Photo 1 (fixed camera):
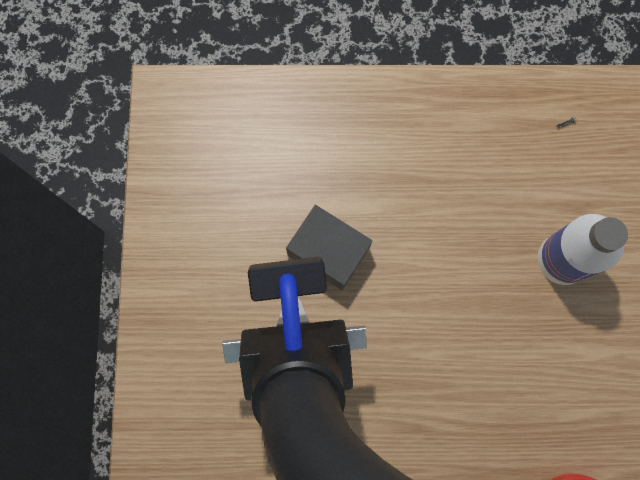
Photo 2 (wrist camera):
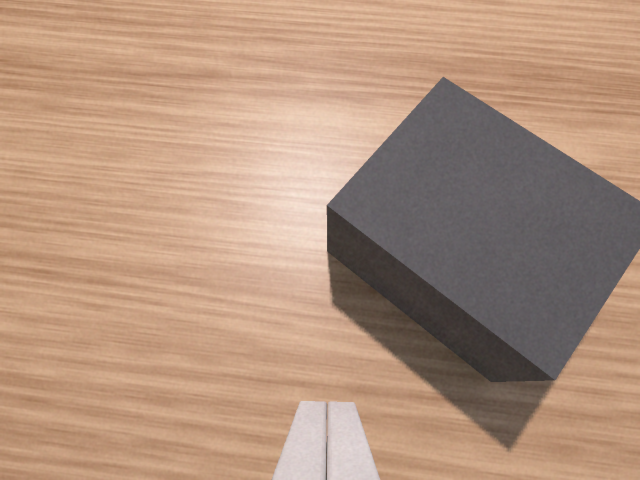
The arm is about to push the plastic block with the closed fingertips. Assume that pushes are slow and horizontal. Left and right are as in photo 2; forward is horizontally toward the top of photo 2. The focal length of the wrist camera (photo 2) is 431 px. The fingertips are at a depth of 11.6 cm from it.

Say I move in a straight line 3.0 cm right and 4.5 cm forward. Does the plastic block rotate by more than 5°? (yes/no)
yes

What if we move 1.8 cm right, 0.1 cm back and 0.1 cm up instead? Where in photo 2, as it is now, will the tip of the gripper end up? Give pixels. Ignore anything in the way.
(396, 420)

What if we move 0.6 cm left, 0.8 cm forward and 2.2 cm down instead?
(308, 386)

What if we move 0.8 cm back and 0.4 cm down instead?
(327, 446)
